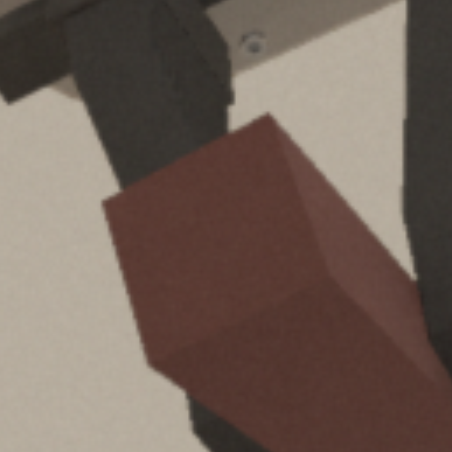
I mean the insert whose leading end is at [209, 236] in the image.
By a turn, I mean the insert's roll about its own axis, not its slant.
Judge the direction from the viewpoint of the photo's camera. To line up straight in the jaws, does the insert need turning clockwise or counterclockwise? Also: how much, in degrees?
Clockwise, 4.4°
